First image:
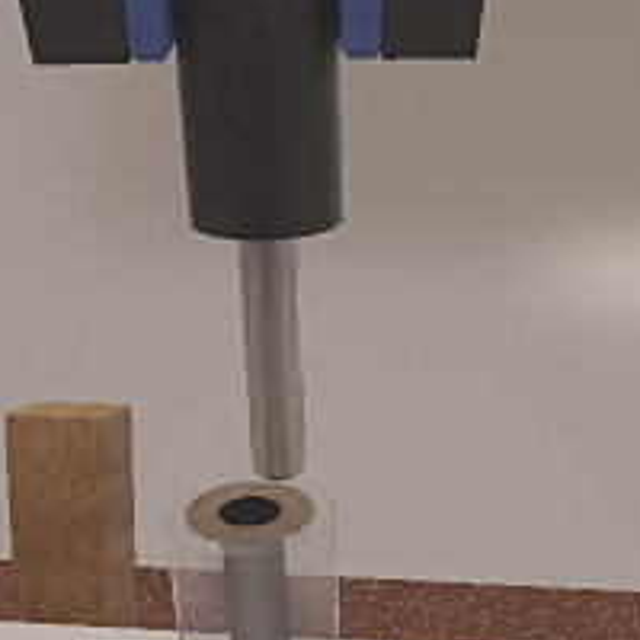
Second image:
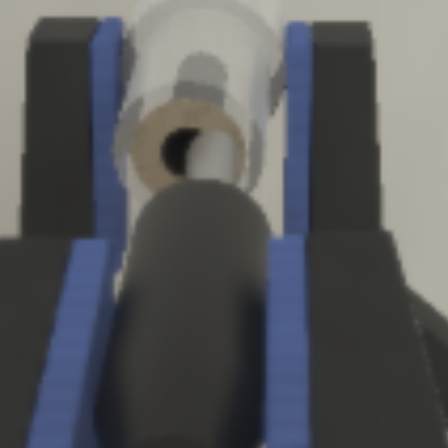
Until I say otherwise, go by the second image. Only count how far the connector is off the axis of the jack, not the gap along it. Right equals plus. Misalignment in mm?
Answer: 2 mm
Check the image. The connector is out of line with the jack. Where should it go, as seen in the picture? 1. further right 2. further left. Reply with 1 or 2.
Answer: 2
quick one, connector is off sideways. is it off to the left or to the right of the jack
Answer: to the right
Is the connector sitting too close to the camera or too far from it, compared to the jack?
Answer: Too close
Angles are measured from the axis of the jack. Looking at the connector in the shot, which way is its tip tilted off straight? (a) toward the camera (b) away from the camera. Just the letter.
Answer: b
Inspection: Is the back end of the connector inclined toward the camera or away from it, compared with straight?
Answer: The back end is inclined 2.0° toward the camera.
